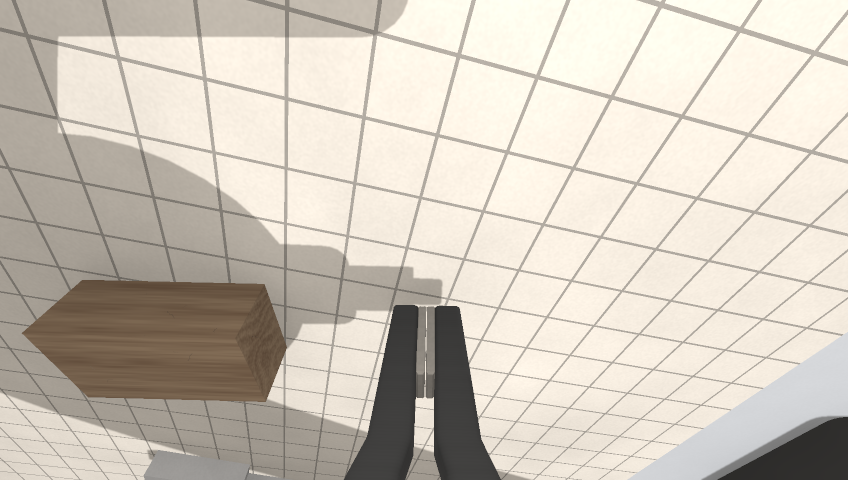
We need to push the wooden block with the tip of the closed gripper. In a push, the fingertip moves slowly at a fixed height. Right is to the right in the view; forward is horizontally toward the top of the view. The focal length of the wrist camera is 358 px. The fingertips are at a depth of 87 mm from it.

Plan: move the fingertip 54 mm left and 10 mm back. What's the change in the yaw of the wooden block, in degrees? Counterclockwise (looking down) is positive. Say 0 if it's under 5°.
0

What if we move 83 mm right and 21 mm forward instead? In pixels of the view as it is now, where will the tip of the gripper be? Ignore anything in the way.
(835, 255)
